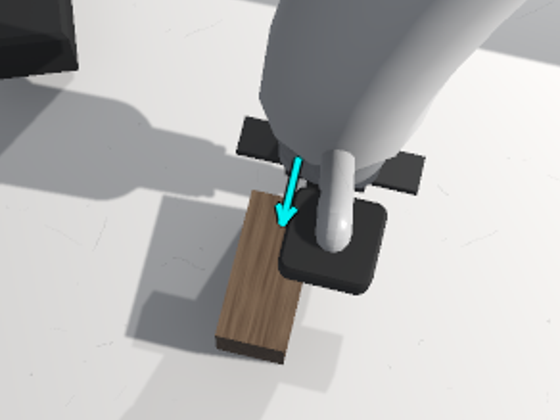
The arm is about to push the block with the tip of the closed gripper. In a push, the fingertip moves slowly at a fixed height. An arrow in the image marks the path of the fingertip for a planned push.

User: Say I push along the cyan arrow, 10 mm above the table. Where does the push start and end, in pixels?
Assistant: From (298, 159) to (282, 222)

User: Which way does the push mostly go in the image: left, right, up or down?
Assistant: down

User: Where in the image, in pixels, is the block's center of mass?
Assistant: (267, 278)

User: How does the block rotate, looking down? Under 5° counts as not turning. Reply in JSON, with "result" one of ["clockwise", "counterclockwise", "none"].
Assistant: {"result": "none"}
